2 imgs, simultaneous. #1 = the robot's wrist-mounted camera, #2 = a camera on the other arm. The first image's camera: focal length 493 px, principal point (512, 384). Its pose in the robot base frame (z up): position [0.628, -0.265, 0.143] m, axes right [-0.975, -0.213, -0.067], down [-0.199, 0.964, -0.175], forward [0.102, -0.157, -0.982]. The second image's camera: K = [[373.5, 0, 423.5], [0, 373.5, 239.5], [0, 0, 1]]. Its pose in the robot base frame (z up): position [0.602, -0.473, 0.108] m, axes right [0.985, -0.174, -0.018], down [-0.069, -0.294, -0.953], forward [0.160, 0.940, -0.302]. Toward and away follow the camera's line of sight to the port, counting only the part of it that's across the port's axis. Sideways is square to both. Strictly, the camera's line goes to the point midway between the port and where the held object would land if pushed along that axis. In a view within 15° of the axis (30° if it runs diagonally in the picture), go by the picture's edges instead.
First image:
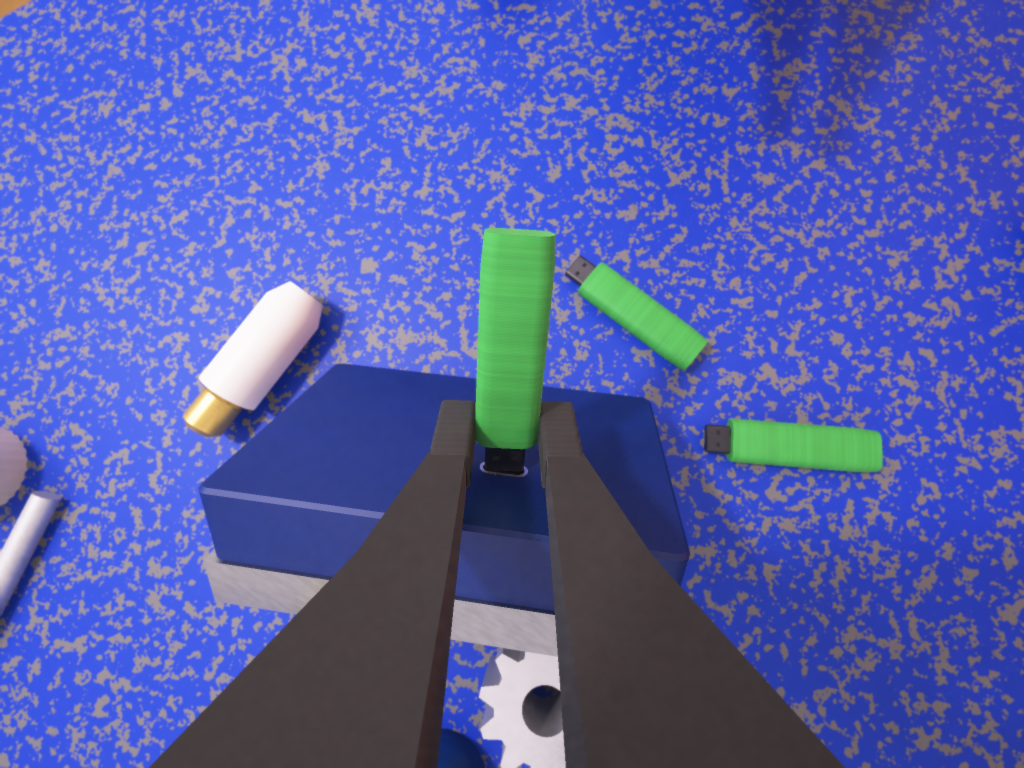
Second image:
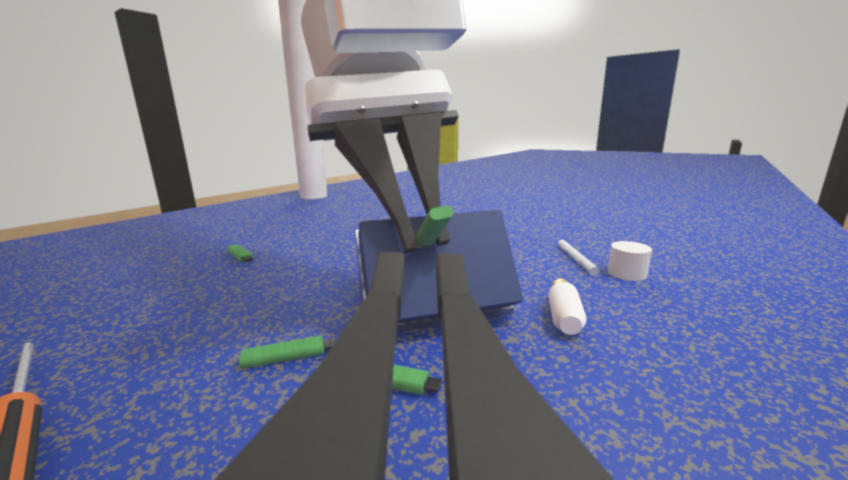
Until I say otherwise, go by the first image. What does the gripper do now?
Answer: Roll the grasped USB plug 7.6° clockwise, as seen from its tail end. Then push it straight in.

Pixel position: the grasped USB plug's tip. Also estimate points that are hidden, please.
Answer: (504, 468)

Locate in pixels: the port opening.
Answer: (503, 468)

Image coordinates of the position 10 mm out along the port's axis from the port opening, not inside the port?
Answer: (506, 428)

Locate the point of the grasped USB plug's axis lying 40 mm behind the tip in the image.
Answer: (516, 281)

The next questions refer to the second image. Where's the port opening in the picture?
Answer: (422, 244)

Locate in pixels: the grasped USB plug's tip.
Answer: (422, 244)

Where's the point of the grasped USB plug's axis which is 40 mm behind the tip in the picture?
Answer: (437, 219)

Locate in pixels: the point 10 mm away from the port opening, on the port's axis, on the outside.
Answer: (425, 239)

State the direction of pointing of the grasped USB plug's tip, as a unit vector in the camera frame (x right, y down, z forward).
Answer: [-0.20, 0.33, 0.92]

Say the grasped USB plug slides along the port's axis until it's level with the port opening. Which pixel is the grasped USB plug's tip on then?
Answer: (421, 244)

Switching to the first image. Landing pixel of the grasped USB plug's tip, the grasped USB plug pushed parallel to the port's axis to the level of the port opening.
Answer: (504, 468)
